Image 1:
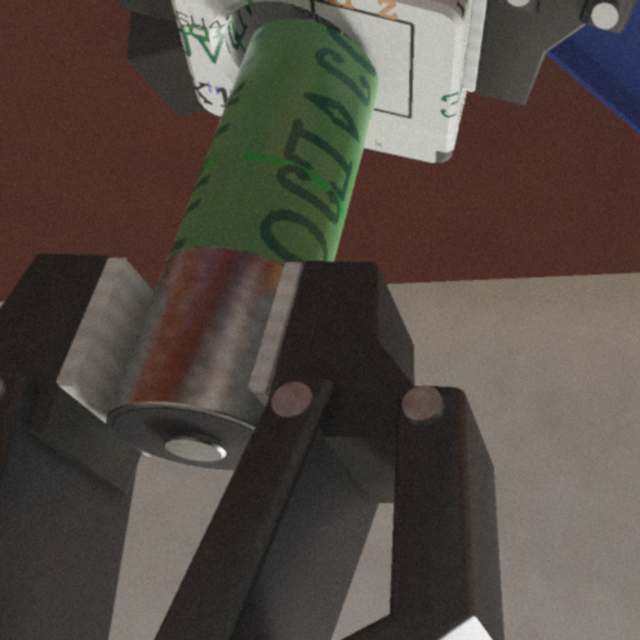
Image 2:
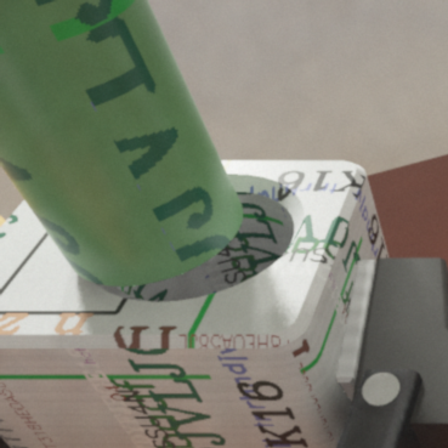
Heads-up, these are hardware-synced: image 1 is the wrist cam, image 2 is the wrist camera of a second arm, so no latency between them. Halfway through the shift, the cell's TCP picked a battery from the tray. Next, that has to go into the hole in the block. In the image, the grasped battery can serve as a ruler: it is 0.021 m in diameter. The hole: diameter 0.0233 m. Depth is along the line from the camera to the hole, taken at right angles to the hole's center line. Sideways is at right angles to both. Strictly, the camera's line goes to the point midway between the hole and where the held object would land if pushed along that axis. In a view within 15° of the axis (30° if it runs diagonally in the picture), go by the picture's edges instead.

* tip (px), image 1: (315, 69)
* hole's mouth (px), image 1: (294, 66)
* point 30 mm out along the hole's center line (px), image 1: (244, 200)
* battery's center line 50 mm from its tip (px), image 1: (237, 313)
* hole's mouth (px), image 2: (198, 232)
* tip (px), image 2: (159, 233)
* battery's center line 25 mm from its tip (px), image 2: (53, 46)
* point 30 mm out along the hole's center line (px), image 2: (87, 1)
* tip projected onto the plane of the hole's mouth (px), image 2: (163, 240)
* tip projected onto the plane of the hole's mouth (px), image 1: (317, 64)
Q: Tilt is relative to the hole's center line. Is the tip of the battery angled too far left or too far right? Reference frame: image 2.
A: Too far right
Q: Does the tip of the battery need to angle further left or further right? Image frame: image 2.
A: Further left
